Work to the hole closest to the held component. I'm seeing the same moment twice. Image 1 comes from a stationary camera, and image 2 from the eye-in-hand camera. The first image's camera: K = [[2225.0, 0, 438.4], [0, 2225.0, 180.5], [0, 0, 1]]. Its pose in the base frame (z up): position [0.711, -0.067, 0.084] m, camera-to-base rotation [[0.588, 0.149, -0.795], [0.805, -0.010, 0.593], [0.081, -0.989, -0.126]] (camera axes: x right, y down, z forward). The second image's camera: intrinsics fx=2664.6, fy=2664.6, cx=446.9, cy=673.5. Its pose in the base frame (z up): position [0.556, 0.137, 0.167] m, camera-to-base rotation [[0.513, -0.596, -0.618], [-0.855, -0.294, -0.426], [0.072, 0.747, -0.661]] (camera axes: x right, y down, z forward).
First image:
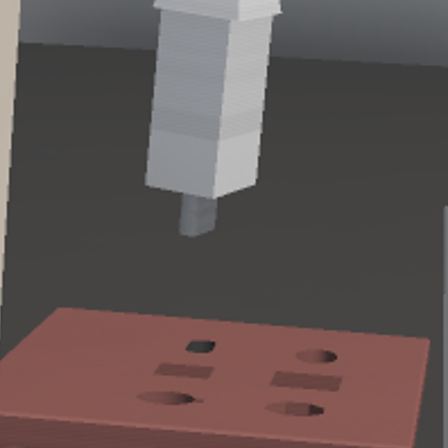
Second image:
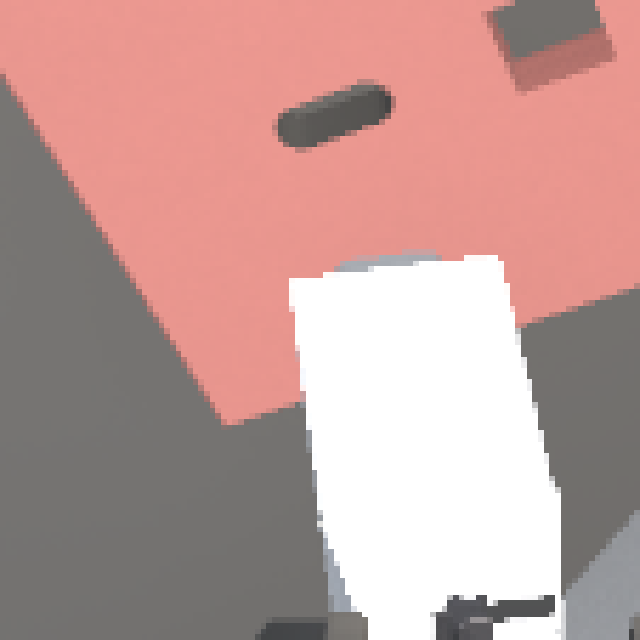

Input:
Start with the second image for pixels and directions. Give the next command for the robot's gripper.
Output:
Swing the held component's tail end 3.2 degrees to the left and 3.3 degrees away from the viewer, pivoting on its tip. Roll it 18.5 degrees anticlockwise, as seen from its tail end. Move the held component 3 mm to the left. Then push it straight in.
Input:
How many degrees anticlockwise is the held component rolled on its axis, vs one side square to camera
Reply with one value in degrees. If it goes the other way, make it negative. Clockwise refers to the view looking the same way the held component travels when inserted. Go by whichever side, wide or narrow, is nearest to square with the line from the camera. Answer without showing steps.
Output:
-4.5
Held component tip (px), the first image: [196, 230]
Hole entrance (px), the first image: [200, 346]
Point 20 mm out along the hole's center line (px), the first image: [211, 194]
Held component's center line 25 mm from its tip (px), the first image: [215, 38]
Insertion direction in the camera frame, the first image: [-0.08, 0.99, 0.13]
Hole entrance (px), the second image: [334, 116]
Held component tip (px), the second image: [388, 270]
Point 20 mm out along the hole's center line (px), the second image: [348, 317]
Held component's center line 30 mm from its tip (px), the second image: [449, 603]
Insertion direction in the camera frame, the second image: [-0.07, -0.75, 0.66]
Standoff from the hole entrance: 15 mm
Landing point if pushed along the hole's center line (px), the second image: [374, 117]
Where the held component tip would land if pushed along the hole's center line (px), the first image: [188, 349]
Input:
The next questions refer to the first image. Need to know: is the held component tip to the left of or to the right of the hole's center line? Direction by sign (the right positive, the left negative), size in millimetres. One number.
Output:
-2
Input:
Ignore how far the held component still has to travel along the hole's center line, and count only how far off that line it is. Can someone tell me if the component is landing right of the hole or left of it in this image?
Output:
It's landing left of it.
